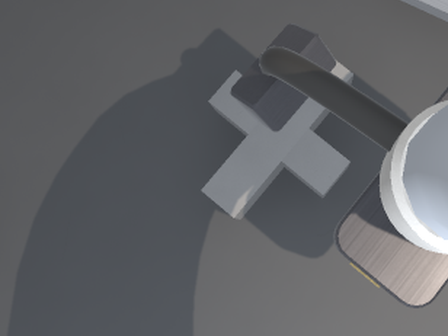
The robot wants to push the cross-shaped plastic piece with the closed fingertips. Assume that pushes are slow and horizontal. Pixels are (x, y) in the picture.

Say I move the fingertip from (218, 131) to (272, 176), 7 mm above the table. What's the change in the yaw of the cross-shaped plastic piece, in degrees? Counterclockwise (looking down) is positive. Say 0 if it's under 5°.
24
